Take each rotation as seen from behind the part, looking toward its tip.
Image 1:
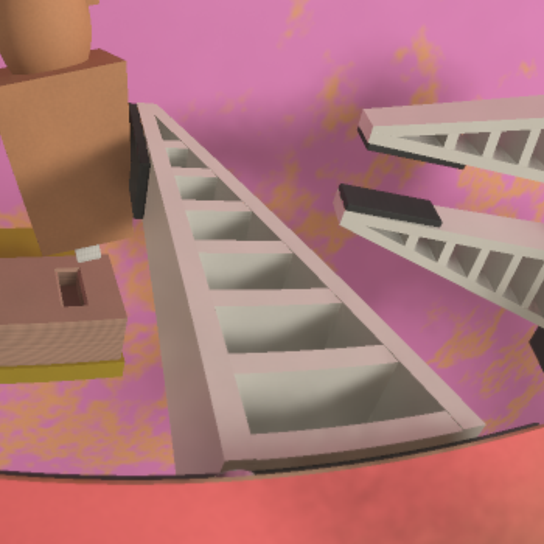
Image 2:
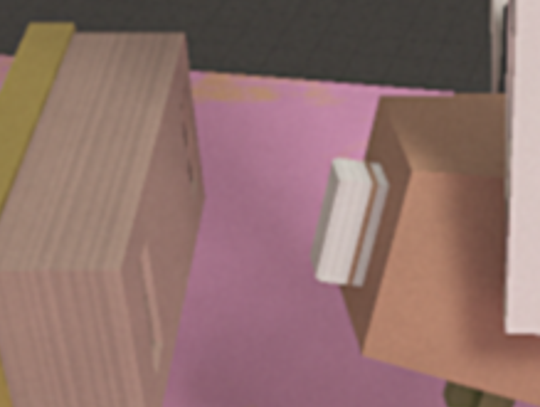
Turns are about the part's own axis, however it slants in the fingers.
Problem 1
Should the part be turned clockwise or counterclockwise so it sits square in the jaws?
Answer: Clockwise
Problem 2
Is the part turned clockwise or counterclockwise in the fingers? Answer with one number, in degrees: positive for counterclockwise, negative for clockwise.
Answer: 6
